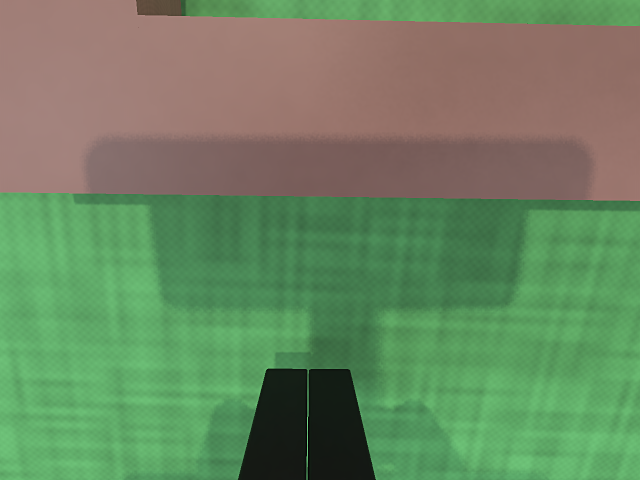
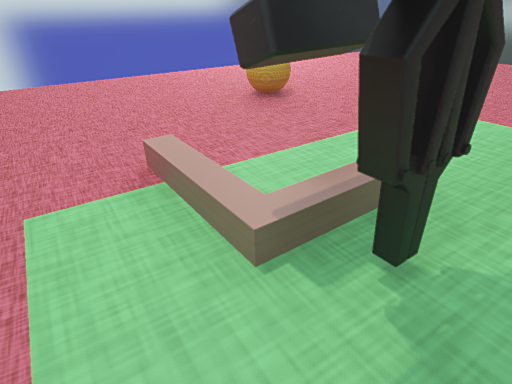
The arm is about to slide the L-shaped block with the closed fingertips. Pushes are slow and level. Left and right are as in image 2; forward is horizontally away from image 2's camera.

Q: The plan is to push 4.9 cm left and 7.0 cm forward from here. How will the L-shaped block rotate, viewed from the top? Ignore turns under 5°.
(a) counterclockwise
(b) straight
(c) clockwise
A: b
